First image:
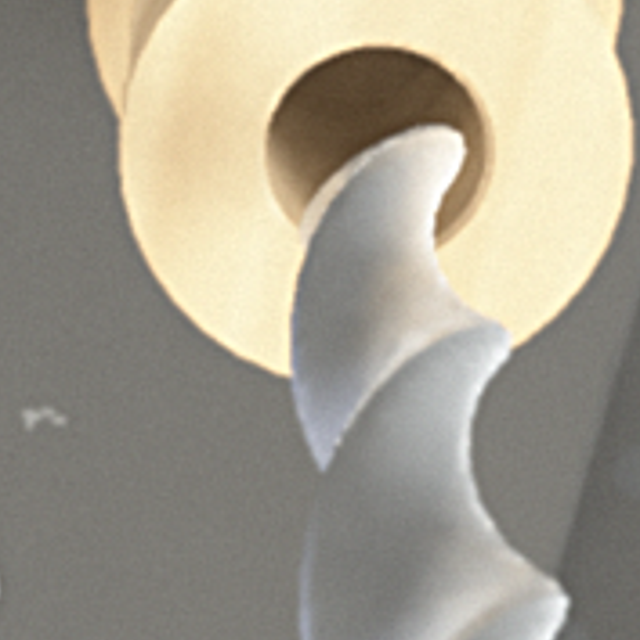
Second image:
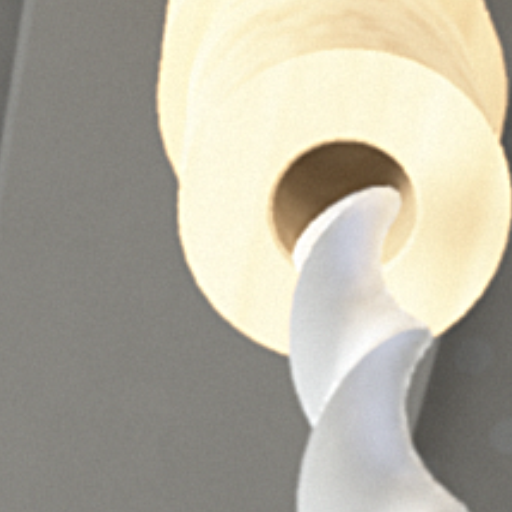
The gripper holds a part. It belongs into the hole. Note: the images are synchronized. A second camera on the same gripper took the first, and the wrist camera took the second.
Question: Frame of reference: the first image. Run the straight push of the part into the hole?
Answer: Yes. It's lined up and straight, so push it straight in.
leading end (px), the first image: x=380, y=192
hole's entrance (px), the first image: x=375, y=155
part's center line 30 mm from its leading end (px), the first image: x=425, y=554
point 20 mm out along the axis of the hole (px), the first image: x=403, y=361
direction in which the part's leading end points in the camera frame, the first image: [0.00, -0.48, 0.88]
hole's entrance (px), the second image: x=344, y=211
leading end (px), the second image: x=346, y=229
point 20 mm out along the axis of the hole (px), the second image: x=361, y=357
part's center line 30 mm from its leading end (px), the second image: x=378, y=483
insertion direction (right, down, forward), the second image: [0.00, -0.47, 0.88]
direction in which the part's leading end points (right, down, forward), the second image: [0.00, -0.47, 0.88]
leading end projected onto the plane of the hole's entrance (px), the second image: x=344, y=208
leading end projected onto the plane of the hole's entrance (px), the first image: x=376, y=161

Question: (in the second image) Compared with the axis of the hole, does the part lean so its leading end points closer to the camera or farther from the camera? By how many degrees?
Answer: 0°
